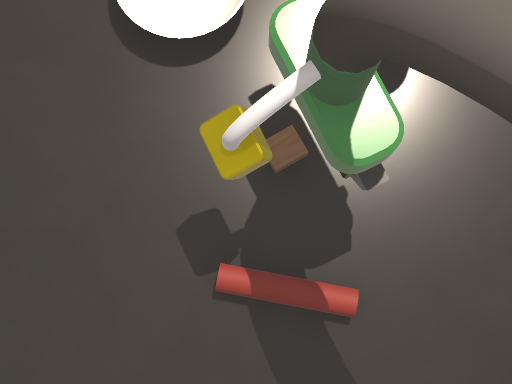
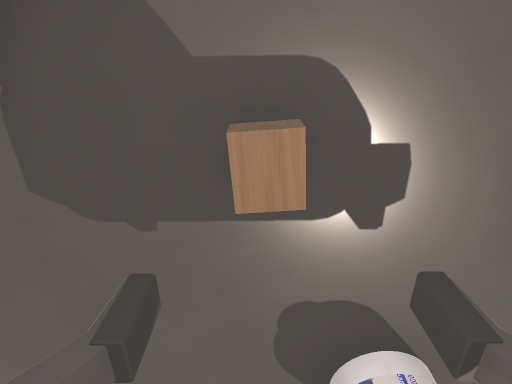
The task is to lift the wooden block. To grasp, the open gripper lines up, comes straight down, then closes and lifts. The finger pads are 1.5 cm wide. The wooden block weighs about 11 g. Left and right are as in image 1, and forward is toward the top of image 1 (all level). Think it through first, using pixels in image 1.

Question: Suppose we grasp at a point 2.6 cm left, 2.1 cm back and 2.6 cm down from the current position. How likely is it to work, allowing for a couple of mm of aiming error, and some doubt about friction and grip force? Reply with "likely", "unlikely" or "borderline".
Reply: Open fingertips: (268, 100) and (315, 191)
Their height above the table: 1.4 cm
Way in: clear.
The fingers overlap it by 0.3 cm from their tips.
Width at the pads: 3.0 cm
Once gripped, the pads press on it head-on.
Weight: about 11 g
Center of mass: (283, 149), 0.8 cm horizontally from the middle of where it's gripped
The pads can hold that.
Answer: likely
